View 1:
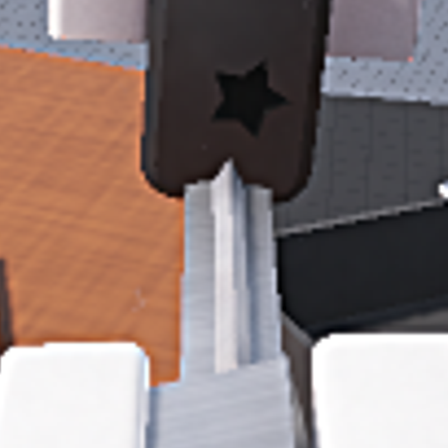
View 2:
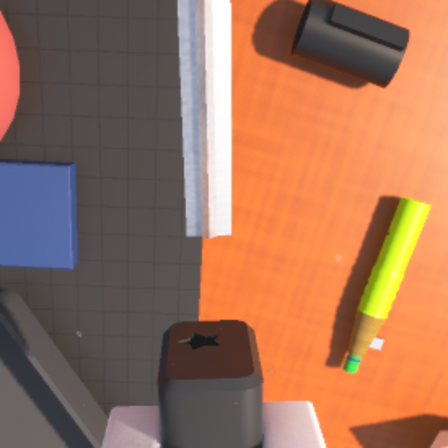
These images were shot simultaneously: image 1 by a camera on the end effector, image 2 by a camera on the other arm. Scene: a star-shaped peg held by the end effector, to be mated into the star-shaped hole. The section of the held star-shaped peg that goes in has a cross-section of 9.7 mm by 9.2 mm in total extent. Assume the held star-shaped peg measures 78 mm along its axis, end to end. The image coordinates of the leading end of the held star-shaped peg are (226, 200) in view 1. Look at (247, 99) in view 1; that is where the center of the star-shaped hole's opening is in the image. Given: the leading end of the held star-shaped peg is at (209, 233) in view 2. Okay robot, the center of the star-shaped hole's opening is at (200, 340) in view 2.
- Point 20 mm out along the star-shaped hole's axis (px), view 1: (251, 156)
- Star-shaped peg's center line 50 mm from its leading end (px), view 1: (231, 407)
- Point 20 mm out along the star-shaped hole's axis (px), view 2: (197, 253)
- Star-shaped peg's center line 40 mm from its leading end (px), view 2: (203, 17)
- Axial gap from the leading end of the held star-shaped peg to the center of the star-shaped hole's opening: 23.1 mm
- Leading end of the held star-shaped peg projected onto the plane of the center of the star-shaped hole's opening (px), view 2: (211, 333)
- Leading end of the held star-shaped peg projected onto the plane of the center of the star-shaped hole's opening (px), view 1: (224, 130)

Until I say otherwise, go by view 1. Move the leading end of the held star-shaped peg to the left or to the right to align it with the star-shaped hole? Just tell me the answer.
Right

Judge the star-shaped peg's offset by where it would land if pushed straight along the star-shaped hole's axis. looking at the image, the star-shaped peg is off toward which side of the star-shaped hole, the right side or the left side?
the left side

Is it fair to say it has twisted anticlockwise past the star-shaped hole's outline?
Yes

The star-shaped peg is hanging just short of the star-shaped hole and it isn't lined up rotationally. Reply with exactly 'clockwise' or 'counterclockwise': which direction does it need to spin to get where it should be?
clockwise

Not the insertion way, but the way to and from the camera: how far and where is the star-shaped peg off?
3.9 mm too far from the camera

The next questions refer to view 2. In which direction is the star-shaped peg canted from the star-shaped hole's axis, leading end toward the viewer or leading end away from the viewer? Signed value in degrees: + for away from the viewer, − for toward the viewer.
0

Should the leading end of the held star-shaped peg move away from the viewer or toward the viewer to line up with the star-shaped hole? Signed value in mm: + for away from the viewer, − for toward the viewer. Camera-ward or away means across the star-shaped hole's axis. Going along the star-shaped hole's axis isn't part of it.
-4.3

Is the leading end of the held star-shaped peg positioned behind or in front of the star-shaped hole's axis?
Behind
